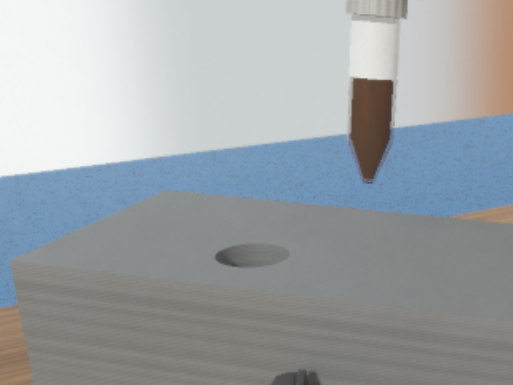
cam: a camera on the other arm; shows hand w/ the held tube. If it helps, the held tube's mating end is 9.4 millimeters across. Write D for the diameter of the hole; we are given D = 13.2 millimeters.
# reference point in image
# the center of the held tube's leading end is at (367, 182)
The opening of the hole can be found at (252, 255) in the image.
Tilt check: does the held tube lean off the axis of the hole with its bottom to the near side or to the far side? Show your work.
If it were straight, the held tube would be seen about 75° from end-on
It's seen about 81° from end-on
Its tail end leans 81 - 75 = 6° to the far side, so its bottom points to the near side
=> near side
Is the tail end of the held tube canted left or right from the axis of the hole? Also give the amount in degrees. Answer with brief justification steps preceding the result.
Bottom at (367, 182)
30 mm back along its center line: (375, 29)
If it were straight, that would be at (364, 29)
The difference has a component of 12.1 px right
At about 5.19 px/mm, that's 12.1 / 5.19 = 2.3 mm
Its tail end leans asin(2.3 / 30) = 4° that way, so its bottom points left
=> right, 4°
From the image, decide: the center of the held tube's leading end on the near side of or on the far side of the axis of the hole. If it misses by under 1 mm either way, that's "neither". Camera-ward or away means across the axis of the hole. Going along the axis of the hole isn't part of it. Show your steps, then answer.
Bottom at (367, 182), hole at (252, 255)
Gap along the axis ≈ 7.2 mm
Pushed straight in, it lands at (368, 216)
Its miss has a component of 35.3 px to the far side
Scale that way ≈ 1.58 px/mm
Offset = 35.3 / 1.58 = 22.3 mm
=> far side
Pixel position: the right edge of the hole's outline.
(289, 253)
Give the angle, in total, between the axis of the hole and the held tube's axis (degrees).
7°
